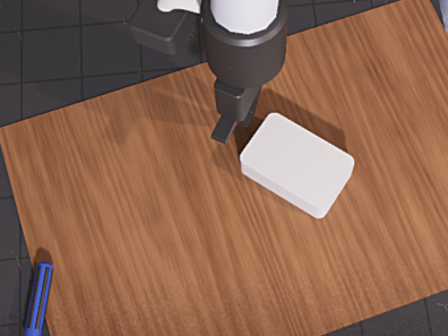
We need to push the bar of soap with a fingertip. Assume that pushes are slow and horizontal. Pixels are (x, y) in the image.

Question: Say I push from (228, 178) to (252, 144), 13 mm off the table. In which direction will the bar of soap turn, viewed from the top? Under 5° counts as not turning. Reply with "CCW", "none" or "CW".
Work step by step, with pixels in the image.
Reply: In the image, it goes mostly up.
The center of mass is at (296, 165).
The push's line passes left of the center of mass.
Pushing up, left of the center of mass, turns it clockwise.
Answer: CW
